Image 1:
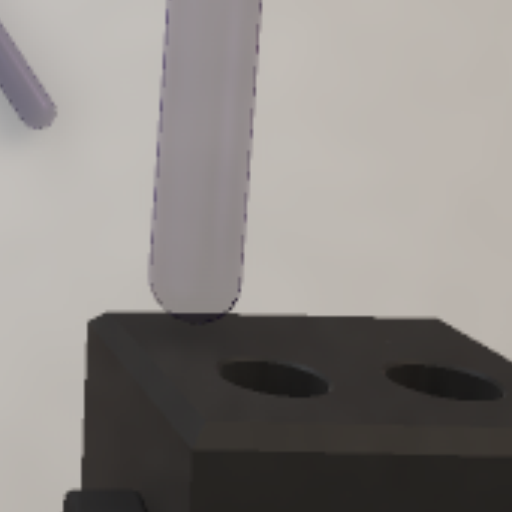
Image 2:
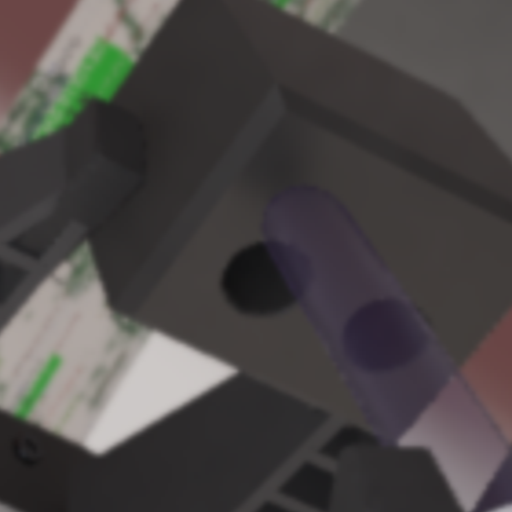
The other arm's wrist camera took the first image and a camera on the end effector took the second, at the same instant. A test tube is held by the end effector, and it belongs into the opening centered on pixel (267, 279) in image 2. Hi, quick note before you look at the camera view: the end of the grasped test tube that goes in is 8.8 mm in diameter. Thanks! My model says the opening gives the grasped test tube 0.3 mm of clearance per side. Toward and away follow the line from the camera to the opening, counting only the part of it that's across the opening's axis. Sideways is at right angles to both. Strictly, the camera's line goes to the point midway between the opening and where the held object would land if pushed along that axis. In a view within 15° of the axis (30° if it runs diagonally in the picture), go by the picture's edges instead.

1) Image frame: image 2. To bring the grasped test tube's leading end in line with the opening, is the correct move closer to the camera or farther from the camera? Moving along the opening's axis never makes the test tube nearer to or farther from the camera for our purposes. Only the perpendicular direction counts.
farther
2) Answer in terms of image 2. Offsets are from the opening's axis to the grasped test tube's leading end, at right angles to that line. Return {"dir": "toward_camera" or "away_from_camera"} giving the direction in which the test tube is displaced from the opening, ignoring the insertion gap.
{"dir": "toward_camera"}
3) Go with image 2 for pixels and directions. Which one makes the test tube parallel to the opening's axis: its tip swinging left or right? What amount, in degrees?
right, 2°
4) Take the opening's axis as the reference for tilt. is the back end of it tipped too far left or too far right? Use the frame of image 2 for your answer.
right
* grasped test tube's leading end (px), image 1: (191, 320)
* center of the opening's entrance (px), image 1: (272, 375)
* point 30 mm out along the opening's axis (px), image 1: (288, 52)
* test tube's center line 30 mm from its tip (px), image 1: (212, 22)
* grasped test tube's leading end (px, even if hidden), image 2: (292, 205)
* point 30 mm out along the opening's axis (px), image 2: (372, 487)
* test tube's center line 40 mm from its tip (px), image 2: (476, 494)
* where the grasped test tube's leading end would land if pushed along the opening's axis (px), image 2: (286, 195)
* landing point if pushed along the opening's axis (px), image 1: (190, 339)
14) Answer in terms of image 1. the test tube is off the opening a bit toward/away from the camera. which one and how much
away, 7 mm
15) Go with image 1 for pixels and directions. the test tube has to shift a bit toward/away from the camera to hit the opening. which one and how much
toward, 7 mm
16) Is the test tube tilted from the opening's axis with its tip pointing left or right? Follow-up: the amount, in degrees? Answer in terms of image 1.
left, 1°
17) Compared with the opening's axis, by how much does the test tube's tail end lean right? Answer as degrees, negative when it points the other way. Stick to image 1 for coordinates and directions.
1
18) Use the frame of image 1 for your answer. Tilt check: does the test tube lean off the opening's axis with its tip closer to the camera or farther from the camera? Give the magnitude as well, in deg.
closer, 2°
